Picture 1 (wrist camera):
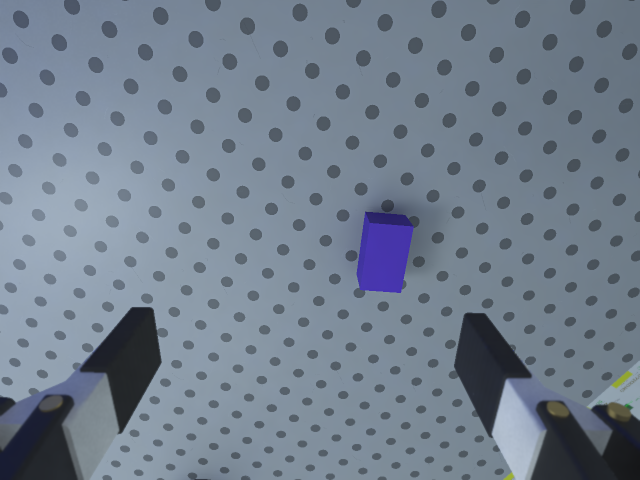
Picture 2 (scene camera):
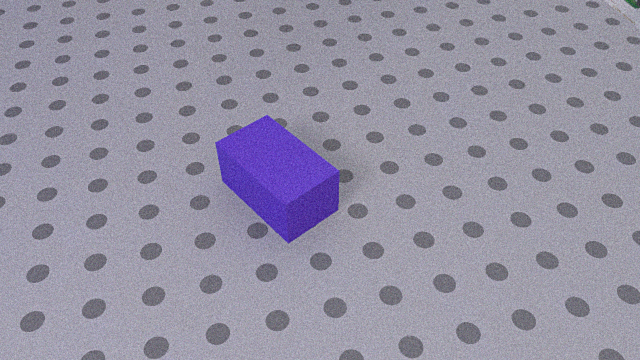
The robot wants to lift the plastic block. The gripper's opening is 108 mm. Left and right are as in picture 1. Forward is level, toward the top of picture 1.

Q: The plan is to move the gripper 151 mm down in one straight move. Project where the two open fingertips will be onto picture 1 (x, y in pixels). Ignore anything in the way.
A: (237, 210) and (385, 214)

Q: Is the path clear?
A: No.

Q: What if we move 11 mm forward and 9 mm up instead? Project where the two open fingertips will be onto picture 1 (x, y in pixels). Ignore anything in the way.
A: (142, 322) and (471, 328)

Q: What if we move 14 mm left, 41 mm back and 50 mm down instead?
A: (181, 344) and (388, 347)
